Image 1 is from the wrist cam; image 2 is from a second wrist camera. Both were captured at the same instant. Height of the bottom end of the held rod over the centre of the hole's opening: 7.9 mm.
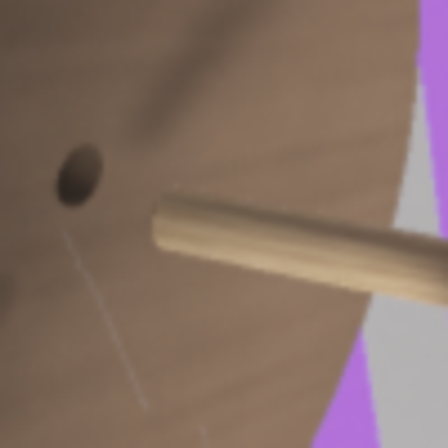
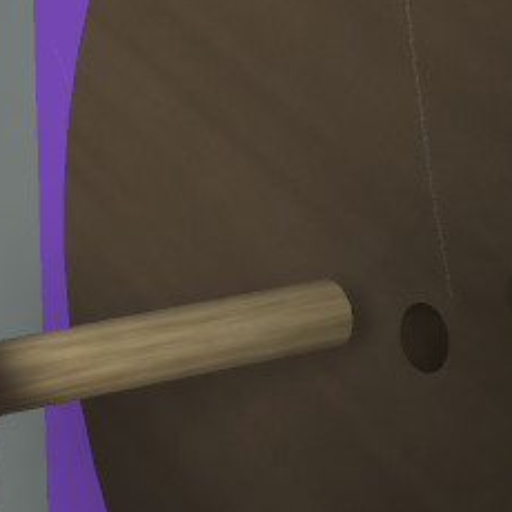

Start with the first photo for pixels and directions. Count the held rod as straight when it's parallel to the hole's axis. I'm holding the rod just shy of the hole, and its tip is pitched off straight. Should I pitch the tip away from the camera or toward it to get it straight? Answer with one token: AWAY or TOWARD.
TOWARD
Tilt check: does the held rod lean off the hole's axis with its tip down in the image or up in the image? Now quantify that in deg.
Down, 5 degrees
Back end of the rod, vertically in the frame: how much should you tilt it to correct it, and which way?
5°, down
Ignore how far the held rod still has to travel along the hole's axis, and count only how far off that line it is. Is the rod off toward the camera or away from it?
away
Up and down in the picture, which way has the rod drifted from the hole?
Down
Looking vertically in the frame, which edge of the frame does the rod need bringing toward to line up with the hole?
The top edge
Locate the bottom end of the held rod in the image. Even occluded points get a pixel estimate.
(163, 216)
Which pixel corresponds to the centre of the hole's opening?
(79, 176)
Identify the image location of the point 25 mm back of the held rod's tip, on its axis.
(406, 264)
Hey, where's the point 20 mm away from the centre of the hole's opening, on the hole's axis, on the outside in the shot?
(266, 232)
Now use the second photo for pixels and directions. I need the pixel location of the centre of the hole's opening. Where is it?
(423, 337)
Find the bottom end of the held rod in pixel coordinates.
(340, 310)
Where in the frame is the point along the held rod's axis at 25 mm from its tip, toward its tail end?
(78, 362)
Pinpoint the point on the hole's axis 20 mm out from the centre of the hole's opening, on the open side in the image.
(227, 357)
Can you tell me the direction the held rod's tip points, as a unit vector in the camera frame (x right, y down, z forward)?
[0.92, -0.10, 0.39]
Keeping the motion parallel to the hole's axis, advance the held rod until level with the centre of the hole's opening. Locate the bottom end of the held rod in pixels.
(415, 303)
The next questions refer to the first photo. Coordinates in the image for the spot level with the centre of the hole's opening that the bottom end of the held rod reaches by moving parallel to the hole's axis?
(92, 194)
